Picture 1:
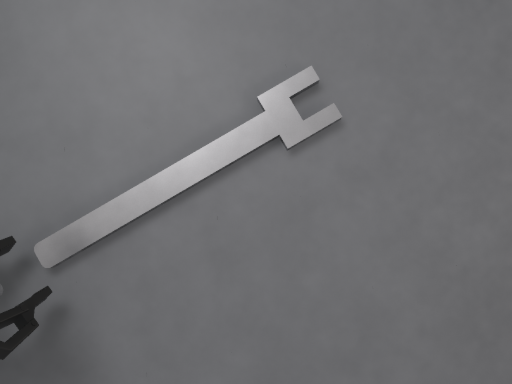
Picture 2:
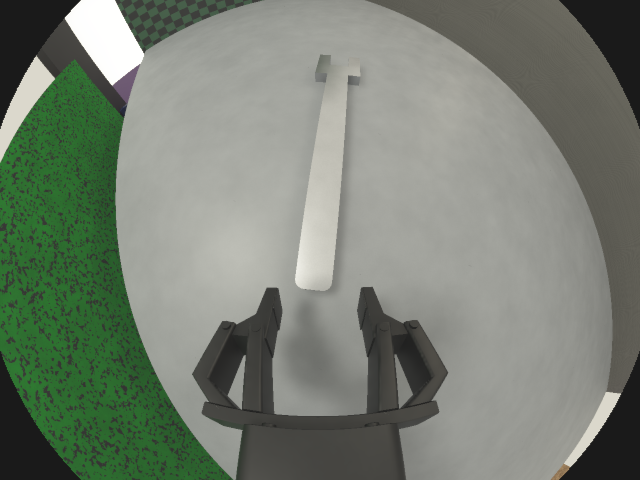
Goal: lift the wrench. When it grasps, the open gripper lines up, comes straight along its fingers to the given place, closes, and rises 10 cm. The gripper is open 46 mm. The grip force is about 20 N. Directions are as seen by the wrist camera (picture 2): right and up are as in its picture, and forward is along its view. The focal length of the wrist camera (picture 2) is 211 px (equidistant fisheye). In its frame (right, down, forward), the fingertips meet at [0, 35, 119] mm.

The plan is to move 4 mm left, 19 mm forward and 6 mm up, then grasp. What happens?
It slips out of the fingers as they lift.

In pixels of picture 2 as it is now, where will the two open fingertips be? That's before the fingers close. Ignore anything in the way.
[279, 283] and [347, 283]

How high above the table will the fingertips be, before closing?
16 mm

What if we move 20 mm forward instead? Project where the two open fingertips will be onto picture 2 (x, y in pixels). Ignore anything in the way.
[285, 291] and [353, 291]

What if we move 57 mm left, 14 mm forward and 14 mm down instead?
[209, 307] and [269, 312]

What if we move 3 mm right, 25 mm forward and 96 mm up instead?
[292, 156] and [355, 156]
